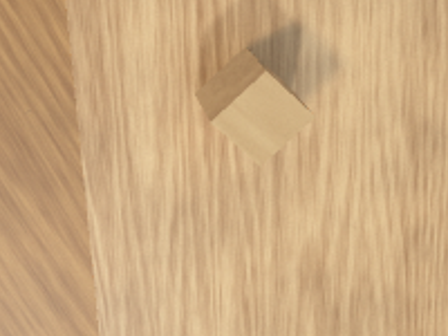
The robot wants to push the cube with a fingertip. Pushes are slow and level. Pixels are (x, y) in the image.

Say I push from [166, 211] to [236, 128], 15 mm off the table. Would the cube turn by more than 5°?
No.
